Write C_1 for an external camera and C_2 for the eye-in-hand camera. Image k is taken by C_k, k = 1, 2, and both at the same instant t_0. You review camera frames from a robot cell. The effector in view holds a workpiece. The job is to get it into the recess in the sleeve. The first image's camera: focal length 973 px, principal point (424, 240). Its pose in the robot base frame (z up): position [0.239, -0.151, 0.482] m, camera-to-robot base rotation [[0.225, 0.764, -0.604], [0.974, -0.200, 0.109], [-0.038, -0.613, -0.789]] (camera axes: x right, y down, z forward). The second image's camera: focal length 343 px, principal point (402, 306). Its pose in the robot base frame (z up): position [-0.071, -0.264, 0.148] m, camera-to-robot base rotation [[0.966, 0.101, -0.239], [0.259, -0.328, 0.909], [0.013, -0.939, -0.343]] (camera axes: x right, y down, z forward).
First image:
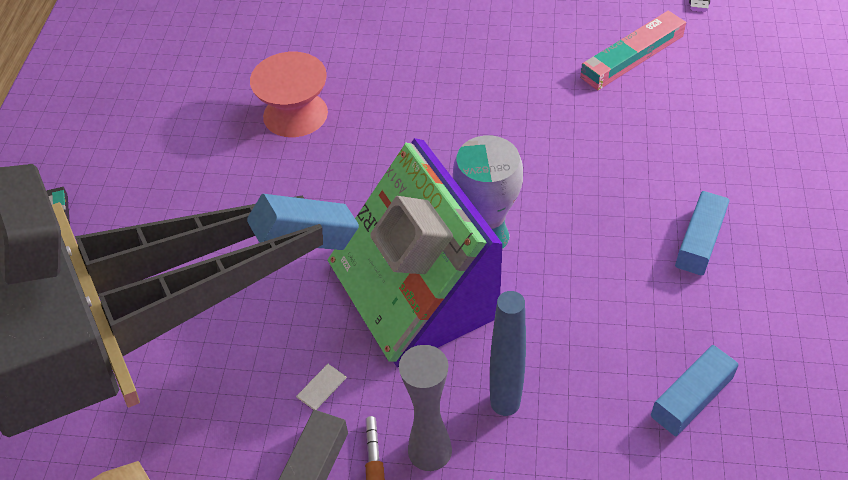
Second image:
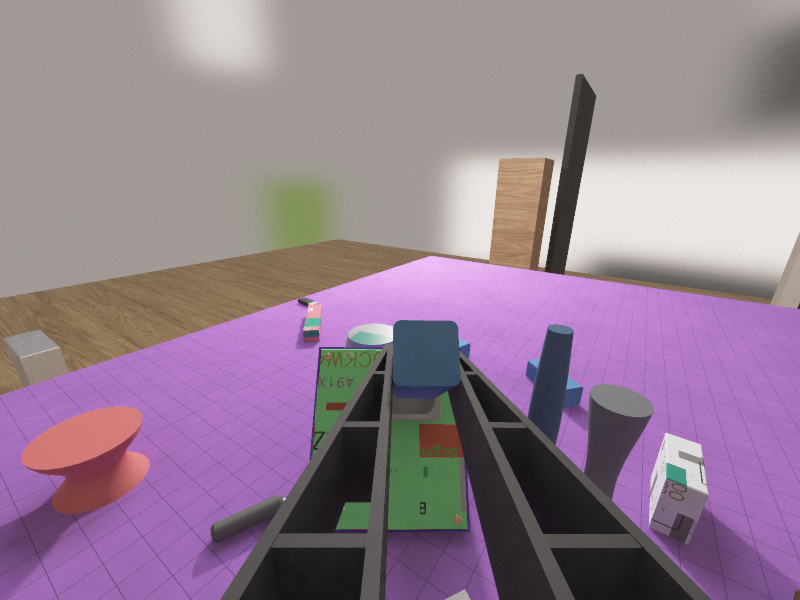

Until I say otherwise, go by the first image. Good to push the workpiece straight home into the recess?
Yes. It's lined up and straight, so guide it straight in.
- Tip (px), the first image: (343, 226)
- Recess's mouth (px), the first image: (395, 233)
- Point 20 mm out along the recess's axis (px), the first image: (369, 230)
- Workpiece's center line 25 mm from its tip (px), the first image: (307, 223)
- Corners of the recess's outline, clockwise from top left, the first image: (396, 200), (418, 232), (394, 266), (373, 234)
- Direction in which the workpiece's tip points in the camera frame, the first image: [0.71, 0.07, 0.70]
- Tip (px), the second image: (415, 376)
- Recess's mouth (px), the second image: (410, 388)
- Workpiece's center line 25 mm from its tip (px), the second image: (419, 367)
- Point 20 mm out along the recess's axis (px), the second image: (411, 384)
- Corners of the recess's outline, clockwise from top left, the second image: (386, 363), (434, 364), (435, 414), (385, 413)
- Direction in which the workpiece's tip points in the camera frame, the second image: [-0.02, 0.32, 0.95]
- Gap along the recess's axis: 41 mm
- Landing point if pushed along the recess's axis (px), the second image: (411, 385)
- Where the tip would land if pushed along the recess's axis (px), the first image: (397, 233)
